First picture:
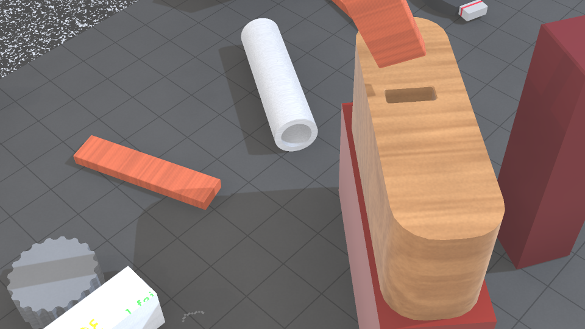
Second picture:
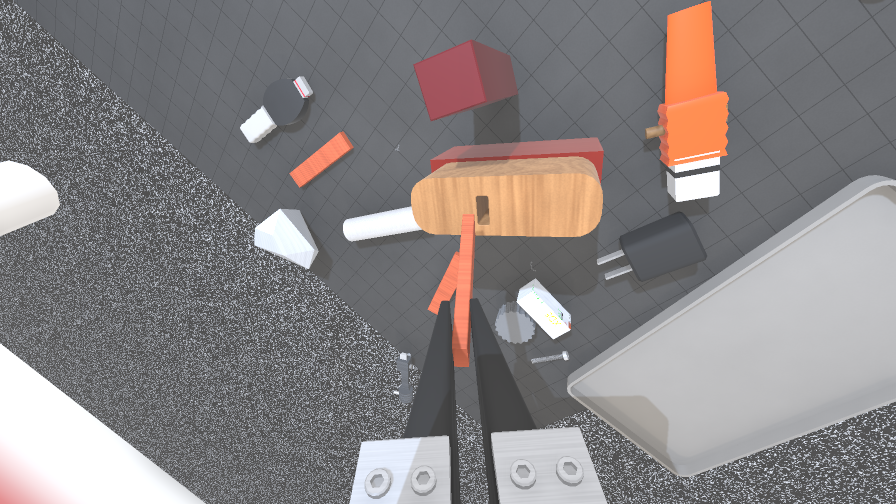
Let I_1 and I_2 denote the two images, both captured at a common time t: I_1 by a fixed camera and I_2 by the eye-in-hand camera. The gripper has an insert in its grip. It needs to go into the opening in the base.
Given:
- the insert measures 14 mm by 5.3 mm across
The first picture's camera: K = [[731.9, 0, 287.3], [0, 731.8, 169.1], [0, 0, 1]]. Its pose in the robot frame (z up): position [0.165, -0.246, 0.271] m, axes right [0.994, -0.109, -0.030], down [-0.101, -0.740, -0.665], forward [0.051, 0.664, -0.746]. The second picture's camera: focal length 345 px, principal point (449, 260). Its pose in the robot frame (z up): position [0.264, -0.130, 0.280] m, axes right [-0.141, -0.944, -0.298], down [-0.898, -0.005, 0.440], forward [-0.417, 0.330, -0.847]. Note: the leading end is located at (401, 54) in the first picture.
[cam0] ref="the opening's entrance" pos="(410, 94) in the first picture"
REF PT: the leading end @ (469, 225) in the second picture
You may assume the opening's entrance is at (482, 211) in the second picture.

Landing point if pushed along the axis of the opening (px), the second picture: (475, 216)
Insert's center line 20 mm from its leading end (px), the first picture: (379, 10)
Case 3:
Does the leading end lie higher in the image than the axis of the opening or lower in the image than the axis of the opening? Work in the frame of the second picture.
Lower
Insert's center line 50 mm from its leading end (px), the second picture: (463, 319)
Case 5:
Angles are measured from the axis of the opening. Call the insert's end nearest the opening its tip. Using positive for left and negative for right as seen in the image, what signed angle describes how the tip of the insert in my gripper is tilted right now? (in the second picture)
11°
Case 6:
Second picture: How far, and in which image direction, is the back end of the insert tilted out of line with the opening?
11° to the right
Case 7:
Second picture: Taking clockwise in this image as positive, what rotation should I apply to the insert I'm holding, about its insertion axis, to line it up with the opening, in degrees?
-5°
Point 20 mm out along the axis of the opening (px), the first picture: (417, 39)
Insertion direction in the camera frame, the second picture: [0.30, -0.44, 0.85]
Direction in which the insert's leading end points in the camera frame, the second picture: [0.08, -0.76, 0.65]
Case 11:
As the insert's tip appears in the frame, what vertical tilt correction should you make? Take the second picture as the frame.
Tip tilted down
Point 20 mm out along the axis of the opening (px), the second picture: (472, 225)
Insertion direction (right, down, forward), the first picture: [0.03, 0.67, 0.75]
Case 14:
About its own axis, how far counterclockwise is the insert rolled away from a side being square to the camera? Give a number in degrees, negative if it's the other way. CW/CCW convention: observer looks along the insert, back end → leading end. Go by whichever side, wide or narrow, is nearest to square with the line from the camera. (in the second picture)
5
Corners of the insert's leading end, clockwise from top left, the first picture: (377, 54), (424, 40), (426, 55), (378, 68)
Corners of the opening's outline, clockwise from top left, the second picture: (475, 196), (487, 196), (489, 225), (477, 225)
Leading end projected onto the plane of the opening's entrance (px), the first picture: (398, 85)
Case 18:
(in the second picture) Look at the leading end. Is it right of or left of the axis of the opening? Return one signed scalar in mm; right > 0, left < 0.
-3.6
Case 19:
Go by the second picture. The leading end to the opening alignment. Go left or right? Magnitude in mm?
Right, 3.6 mm
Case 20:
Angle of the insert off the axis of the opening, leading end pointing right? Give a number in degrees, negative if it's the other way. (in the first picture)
20
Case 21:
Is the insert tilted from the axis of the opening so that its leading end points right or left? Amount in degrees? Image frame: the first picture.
Right, 20°
